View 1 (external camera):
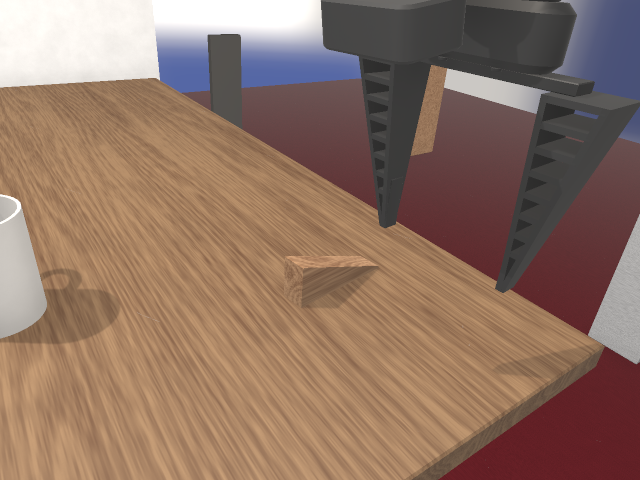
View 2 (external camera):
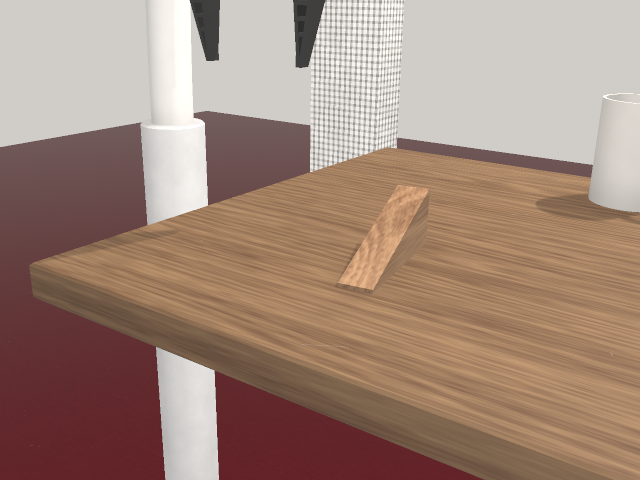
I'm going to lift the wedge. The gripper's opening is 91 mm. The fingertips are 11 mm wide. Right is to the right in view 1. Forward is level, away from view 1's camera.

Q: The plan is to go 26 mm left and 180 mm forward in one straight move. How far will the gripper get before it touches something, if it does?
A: All the way
